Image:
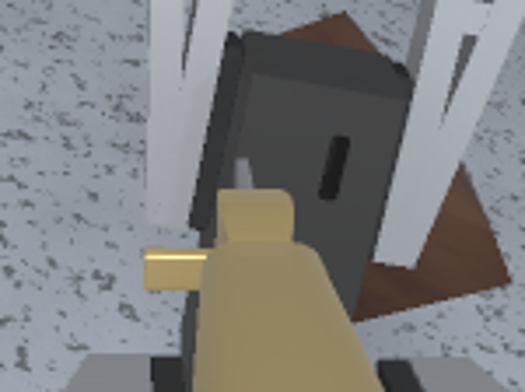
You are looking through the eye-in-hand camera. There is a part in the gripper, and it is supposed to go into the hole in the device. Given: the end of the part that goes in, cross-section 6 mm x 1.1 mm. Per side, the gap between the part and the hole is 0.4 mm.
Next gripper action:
Twist the part 10° clockwise, as seen from its tail end. Move the part 9.0 mm to the right and 2.3 mm away from the viewer. Then push it straight in.
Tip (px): (241, 188)
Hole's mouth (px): (334, 168)
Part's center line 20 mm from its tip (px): (254, 263)
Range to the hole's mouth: 17.9 cm
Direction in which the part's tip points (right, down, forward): [0.01, -0.36, 0.93]
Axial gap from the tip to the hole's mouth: 6.0 mm
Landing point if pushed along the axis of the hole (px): (238, 166)
